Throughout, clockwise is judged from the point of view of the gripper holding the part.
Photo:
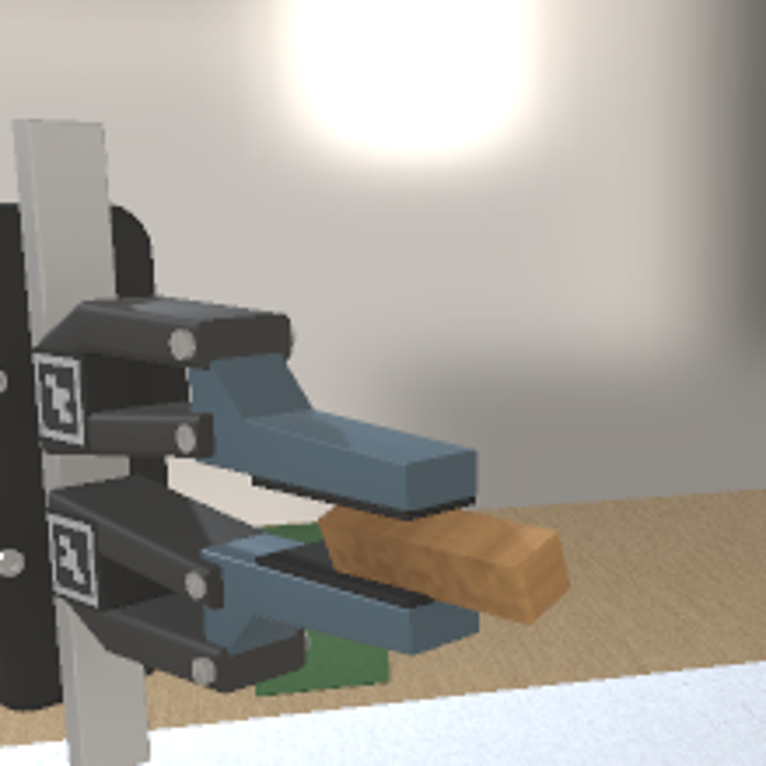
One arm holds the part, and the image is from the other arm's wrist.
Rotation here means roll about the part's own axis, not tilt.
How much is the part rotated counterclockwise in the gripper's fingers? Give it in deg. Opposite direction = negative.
-20
